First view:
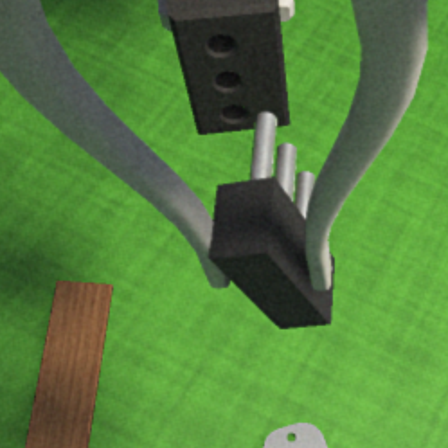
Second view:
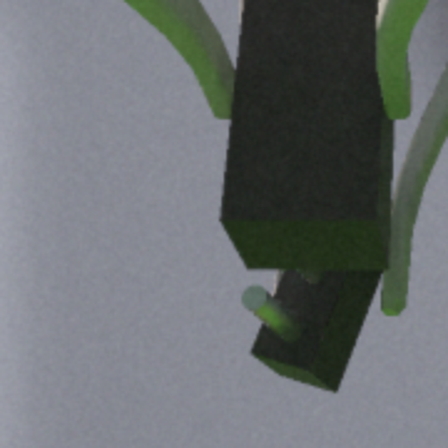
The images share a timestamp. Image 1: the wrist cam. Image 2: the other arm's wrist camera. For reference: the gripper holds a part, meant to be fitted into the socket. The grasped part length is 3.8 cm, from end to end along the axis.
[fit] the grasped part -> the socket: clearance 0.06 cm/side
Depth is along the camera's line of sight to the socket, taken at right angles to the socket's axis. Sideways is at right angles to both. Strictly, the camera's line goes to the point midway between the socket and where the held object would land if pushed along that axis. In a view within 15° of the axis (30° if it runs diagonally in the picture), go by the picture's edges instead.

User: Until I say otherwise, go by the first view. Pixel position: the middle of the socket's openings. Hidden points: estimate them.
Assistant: (228, 82)
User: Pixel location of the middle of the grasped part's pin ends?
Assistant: (286, 149)
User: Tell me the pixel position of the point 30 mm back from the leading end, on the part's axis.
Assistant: (276, 262)
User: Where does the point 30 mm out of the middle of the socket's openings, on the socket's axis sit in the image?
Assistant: (240, 191)
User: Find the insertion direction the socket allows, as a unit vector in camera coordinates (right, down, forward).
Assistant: [-0.16, -0.89, 0.42]
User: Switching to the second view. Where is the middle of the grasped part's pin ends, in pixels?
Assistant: (280, 235)
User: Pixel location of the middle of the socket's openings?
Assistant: (336, 161)
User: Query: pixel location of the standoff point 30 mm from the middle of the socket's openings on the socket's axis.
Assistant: (354, 223)
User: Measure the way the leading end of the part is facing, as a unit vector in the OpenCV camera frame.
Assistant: [-0.19, -0.45, -0.87]
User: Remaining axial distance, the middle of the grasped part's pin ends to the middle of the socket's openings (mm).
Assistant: 14.5 mm
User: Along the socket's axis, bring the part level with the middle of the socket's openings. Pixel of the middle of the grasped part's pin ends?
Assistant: (266, 205)
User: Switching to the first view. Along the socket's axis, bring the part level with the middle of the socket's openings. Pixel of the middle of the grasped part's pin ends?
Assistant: (280, 99)
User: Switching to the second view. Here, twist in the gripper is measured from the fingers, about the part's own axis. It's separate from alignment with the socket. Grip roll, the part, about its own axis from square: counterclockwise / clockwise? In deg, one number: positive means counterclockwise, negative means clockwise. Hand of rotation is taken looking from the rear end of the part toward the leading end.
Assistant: +16.0
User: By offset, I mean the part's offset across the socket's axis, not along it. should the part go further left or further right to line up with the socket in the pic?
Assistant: further right
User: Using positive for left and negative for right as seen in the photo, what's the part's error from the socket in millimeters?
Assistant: +13.7 mm
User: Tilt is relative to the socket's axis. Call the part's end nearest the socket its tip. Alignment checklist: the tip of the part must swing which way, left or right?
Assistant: right
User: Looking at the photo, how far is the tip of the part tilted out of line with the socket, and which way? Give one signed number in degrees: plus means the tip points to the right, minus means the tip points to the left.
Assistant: -9.6°
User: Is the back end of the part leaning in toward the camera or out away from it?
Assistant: toward
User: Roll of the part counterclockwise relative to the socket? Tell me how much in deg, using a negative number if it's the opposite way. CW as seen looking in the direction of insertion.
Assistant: +18.8
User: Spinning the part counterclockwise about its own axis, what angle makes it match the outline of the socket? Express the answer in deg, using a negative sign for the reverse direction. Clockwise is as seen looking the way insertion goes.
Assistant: -18.8
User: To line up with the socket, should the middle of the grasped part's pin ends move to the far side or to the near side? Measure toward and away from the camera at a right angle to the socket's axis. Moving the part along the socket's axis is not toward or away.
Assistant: Far side
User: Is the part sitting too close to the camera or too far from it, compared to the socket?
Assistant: Too close
